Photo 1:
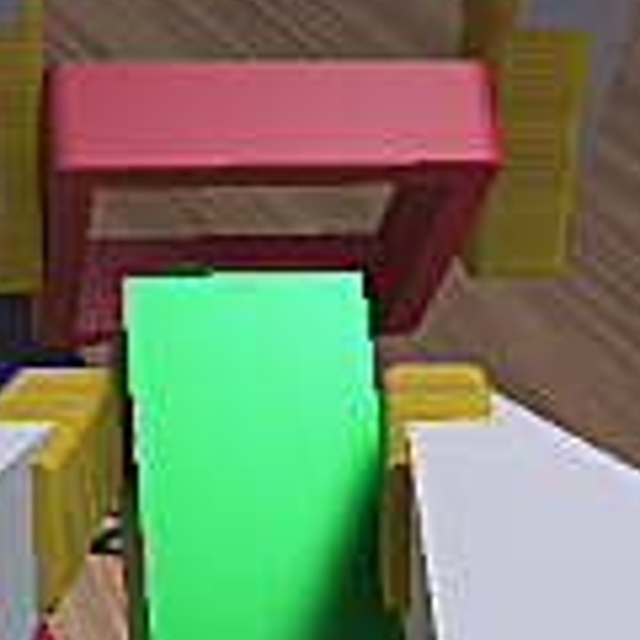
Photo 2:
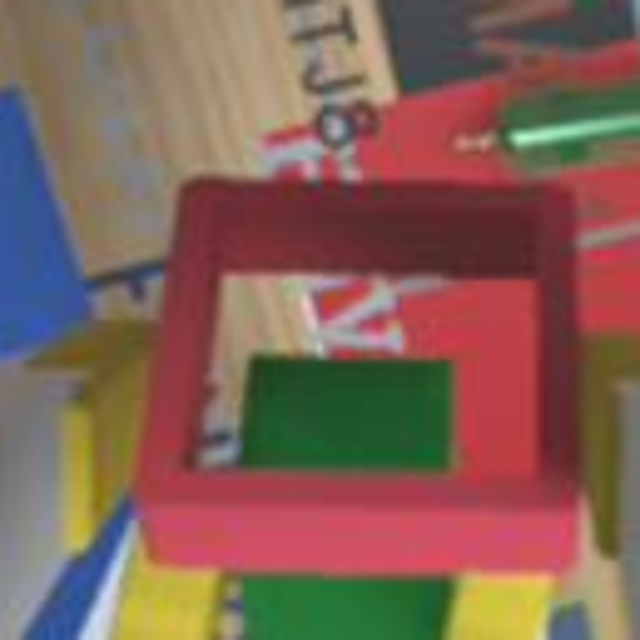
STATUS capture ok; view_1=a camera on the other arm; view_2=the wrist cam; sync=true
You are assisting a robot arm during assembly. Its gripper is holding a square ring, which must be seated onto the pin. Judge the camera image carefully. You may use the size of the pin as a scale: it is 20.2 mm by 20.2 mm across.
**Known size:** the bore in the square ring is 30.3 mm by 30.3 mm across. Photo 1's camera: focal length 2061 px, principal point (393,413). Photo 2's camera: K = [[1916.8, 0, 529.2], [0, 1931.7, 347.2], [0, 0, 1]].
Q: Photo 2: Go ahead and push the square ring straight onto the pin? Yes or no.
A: Yes. It's lined up and straight, so slide it straight on.
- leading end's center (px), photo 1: (254,262)
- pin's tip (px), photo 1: (227,301)
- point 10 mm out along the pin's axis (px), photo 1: (217,200)
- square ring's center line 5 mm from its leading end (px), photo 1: (249,212)
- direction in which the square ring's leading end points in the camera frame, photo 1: [0.11, 0.94, -0.33]
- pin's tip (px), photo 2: (343,424)
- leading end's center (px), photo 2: (372,400)
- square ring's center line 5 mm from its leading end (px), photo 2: (370,366)
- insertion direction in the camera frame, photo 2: [-0.03, 0.63, 0.77]
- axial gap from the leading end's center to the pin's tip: 3.7 mm
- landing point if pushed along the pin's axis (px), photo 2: (373,424)
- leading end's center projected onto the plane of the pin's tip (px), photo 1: (258,300)
